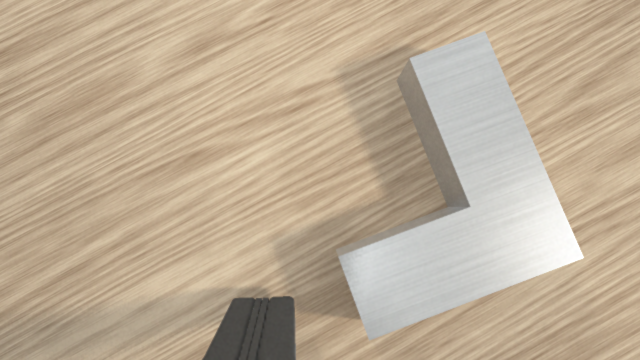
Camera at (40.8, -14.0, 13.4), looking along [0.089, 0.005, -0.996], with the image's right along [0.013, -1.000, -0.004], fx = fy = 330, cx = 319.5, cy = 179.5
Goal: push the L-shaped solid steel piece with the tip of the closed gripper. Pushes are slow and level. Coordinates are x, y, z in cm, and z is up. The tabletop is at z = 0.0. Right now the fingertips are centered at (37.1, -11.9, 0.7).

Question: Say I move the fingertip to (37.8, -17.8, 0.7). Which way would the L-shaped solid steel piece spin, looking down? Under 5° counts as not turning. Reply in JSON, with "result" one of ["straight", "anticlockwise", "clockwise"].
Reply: {"result": "anticlockwise"}

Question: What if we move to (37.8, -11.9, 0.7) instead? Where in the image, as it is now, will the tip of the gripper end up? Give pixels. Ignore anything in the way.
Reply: (264, 289)

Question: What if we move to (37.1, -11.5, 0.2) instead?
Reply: (253, 304)
